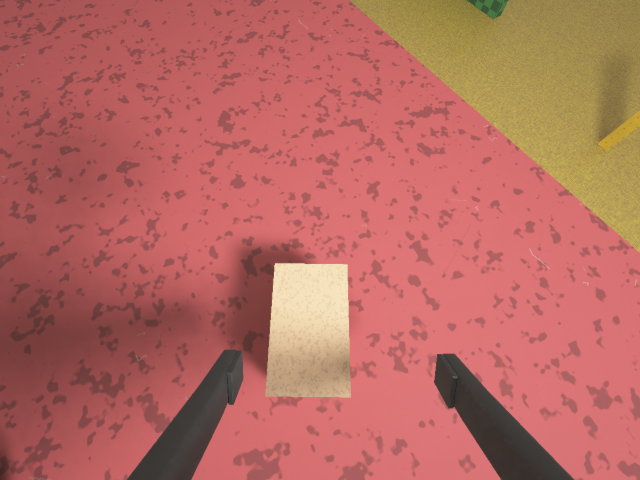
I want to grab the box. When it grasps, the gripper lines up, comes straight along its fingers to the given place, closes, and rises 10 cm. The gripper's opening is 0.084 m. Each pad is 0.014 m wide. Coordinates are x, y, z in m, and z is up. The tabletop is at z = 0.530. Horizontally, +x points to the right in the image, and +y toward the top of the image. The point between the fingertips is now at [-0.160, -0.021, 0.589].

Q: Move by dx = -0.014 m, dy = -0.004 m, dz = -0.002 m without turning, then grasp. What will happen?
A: The fingers miss it, and close on air.

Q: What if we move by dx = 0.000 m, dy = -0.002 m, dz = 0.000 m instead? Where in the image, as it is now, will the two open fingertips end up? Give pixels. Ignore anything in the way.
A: [242, 370] and [435, 374]

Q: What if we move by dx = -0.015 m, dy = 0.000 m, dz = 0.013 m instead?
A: [197, 364] and [409, 368]

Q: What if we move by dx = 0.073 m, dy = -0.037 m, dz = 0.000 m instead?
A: [420, 467] and [634, 470]

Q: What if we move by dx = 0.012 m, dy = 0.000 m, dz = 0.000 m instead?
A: [270, 364] and [462, 367]

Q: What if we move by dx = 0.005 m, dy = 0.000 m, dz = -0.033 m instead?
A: [266, 364] and [422, 367]

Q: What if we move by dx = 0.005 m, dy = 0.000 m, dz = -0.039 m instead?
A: [267, 365] and [418, 367]

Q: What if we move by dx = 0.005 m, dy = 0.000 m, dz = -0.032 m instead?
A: [265, 364] and [422, 367]

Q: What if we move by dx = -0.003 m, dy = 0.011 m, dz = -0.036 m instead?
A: [254, 343] and [404, 346]
